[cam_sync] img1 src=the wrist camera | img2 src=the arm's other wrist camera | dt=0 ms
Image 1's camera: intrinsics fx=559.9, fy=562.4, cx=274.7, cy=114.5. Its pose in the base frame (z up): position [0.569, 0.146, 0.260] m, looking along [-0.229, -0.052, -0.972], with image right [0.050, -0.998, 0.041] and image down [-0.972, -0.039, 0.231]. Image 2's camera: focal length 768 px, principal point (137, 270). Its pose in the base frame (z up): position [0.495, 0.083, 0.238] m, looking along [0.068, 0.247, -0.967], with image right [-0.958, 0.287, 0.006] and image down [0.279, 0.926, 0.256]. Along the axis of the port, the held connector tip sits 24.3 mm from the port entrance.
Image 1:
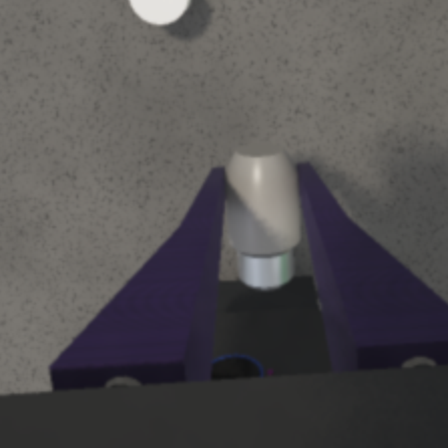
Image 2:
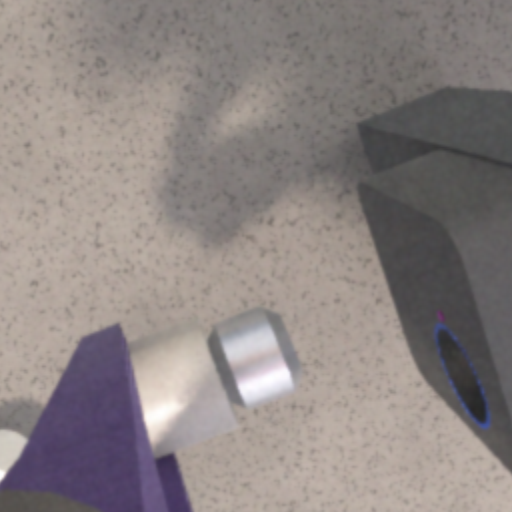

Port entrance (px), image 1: (231, 375)
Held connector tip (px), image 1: (266, 279)
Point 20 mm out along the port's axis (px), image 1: (227, 315)
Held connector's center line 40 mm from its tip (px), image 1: (260, 153)
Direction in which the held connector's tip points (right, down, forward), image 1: [0.04, 0.97, 0.23]
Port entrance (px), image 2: (461, 375)
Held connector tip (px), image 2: (290, 343)
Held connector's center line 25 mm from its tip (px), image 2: (162, 392)
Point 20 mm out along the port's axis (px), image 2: (349, 416)
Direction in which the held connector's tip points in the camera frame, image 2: [0.93, -0.36, -0.09]
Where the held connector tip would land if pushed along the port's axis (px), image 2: (419, 295)
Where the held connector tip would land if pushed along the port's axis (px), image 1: (270, 350)
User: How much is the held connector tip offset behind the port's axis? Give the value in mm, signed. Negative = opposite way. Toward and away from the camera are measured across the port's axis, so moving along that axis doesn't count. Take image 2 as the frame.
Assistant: 4.2
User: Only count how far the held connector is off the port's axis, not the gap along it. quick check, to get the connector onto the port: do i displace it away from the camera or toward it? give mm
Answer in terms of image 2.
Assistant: toward the camera, 4.2 mm
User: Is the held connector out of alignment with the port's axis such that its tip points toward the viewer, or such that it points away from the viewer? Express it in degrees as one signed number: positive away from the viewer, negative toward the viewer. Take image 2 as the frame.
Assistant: 0
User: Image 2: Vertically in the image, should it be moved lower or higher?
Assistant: Lower
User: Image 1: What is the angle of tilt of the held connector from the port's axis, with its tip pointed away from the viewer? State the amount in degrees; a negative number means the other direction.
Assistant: 0
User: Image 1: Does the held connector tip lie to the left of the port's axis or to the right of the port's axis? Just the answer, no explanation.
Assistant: Right
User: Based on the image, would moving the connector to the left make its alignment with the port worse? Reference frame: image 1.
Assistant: No
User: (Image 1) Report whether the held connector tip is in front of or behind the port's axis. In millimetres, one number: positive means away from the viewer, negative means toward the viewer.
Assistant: 10.0
